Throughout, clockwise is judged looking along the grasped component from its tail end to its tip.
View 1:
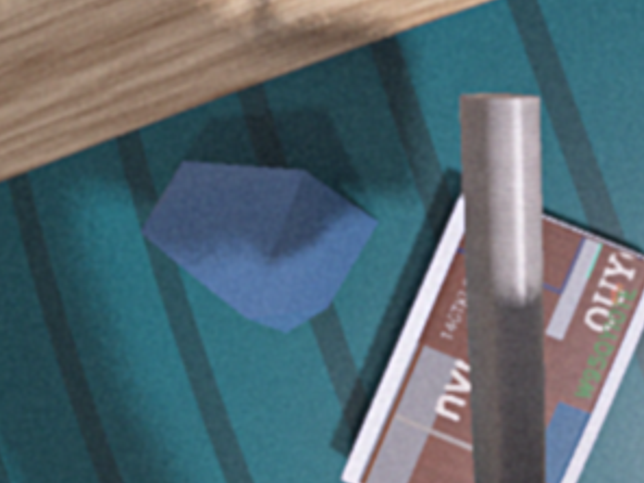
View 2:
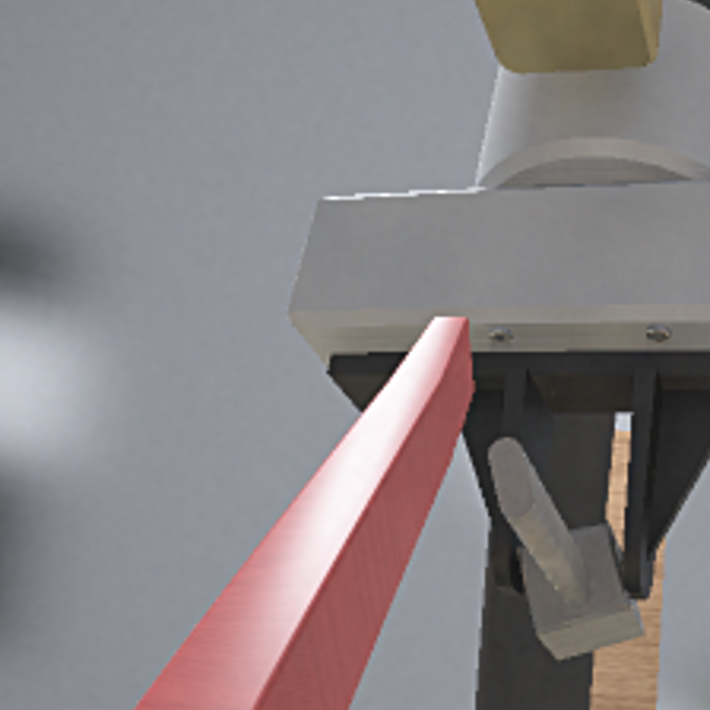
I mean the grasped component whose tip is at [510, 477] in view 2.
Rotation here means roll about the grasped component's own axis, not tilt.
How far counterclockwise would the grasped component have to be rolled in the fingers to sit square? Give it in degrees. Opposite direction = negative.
20
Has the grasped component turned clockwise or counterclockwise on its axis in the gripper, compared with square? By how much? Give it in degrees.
20° clockwise
